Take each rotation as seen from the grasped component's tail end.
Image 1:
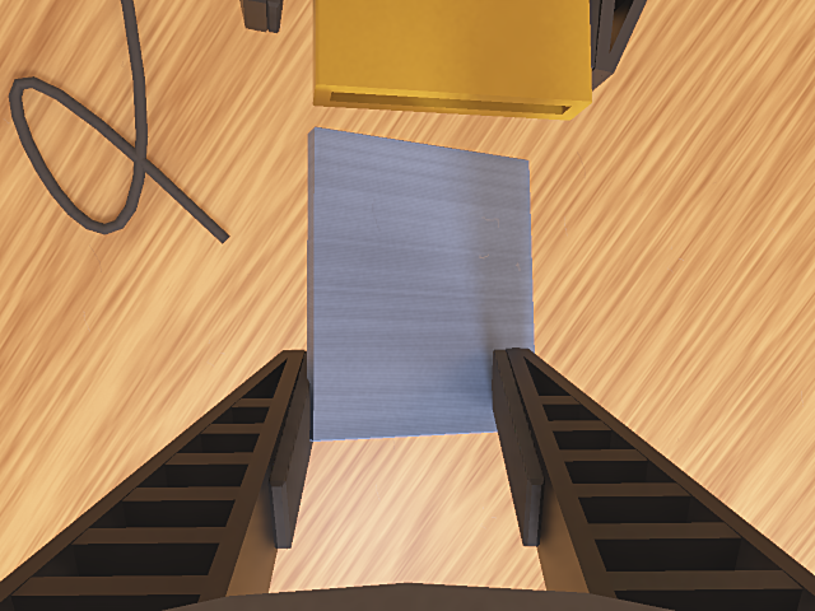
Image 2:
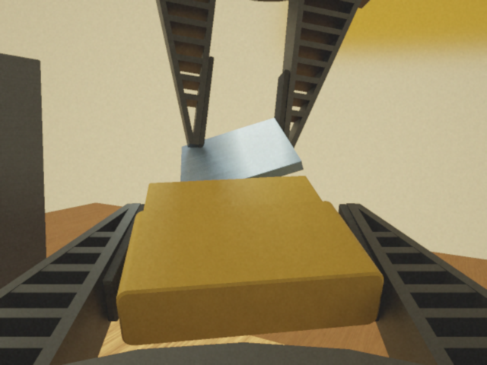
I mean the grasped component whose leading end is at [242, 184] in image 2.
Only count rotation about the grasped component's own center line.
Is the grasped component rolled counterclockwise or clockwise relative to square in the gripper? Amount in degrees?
clockwise, 26°
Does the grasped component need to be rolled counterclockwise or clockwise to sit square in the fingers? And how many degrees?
counterclockwise, 26°
